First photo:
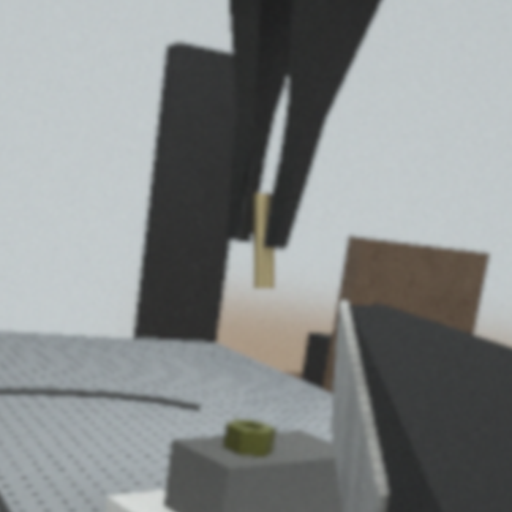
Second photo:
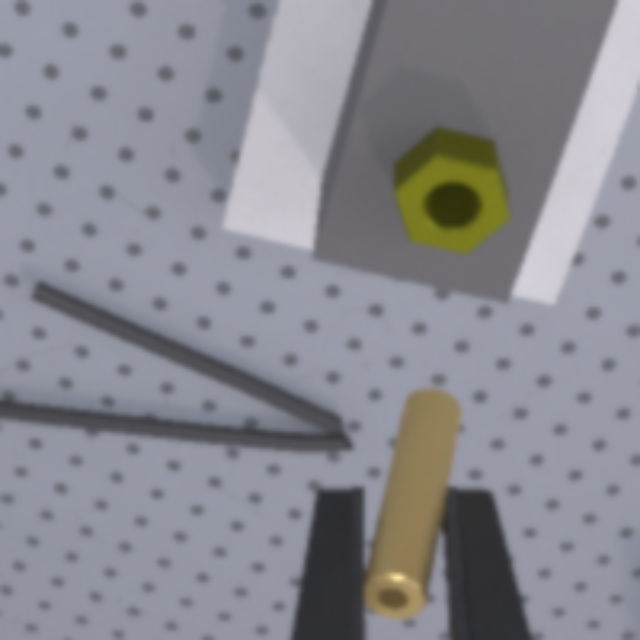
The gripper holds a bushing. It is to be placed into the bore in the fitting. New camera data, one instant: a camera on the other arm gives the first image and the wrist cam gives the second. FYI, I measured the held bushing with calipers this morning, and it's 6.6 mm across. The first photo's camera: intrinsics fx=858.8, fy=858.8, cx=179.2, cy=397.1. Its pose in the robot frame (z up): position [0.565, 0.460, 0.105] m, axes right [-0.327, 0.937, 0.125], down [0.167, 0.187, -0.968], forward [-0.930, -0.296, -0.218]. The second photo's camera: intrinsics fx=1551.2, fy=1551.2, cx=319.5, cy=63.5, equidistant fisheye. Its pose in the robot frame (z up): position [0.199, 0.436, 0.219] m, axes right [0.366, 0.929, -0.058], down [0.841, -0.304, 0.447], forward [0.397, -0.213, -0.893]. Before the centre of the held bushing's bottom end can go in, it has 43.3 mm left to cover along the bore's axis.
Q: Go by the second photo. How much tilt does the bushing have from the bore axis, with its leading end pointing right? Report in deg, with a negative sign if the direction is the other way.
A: 7.8

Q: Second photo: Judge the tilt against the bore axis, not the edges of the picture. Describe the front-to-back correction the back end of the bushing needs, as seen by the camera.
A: Leaning toward the camera

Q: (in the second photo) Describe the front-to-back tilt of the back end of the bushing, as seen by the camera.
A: Leaning away from the camera
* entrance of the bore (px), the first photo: (251, 425)
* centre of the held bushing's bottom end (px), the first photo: (263, 288)
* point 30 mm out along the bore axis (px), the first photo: (265, 332)
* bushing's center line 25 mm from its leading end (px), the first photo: (264, 205)
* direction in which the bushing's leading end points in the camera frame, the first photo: [0.01, 0.99, 0.17]
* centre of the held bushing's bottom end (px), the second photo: (432, 410)
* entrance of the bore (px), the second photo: (452, 207)
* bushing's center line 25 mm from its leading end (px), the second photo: (398, 572)
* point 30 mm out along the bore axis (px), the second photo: (455, 339)
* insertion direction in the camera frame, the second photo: [0.06, -0.45, 0.89]
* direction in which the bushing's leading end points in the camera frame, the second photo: [0.19, -0.48, 0.85]
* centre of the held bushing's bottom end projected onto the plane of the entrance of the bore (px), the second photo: (431, 208)
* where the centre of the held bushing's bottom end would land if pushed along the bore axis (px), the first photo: (244, 422)
